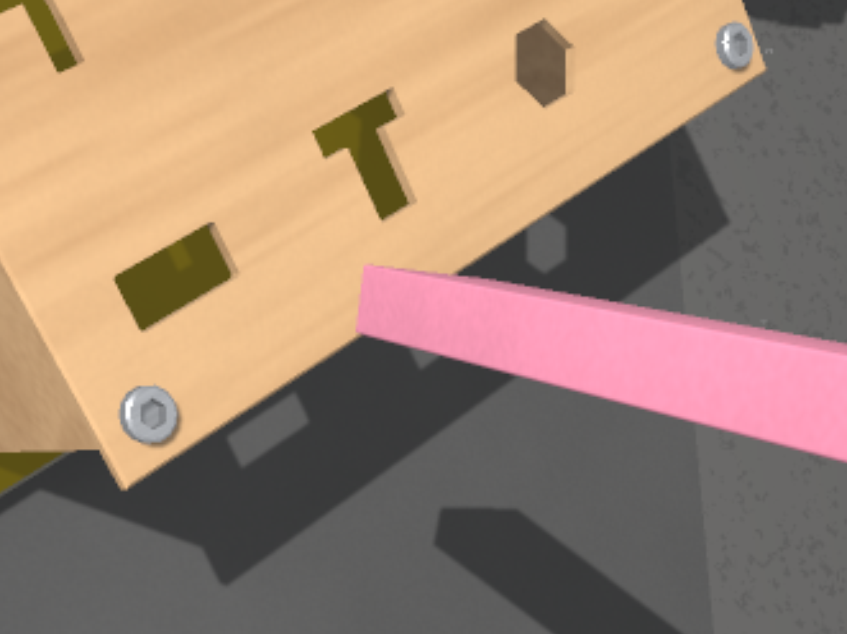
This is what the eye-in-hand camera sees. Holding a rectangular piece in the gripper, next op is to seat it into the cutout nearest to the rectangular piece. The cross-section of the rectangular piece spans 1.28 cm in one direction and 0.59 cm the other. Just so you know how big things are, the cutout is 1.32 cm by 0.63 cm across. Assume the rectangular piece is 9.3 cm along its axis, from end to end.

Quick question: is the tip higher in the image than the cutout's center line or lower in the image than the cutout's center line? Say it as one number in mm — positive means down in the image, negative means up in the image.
+6
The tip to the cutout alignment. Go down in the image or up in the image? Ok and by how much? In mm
Up, 6 mm
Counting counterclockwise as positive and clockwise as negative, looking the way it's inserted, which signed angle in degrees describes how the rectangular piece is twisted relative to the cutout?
-32°
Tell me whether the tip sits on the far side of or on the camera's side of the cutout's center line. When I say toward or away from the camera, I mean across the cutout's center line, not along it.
Far side
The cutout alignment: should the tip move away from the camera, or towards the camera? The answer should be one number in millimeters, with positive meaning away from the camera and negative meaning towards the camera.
-5
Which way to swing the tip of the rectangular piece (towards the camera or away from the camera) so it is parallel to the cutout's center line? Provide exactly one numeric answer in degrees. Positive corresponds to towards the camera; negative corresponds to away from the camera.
+8
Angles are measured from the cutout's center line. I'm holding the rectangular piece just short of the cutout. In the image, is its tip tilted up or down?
Up
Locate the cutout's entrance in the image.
(178, 276)
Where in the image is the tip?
(421, 305)
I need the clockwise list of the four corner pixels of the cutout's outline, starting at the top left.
(112, 277), (213, 220), (240, 275), (142, 334)
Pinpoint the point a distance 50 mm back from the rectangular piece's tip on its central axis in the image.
(823, 393)
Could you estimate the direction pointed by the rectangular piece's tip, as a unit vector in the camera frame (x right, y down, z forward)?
[-0.52, -0.23, 0.82]
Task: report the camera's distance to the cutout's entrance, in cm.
16.7 cm
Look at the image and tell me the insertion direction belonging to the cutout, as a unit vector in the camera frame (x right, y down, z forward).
[-0.62, -0.03, 0.79]
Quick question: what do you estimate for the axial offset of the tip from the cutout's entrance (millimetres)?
32 mm
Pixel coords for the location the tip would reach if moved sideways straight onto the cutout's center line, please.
(359, 240)
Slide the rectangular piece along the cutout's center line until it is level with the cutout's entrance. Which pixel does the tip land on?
(235, 330)
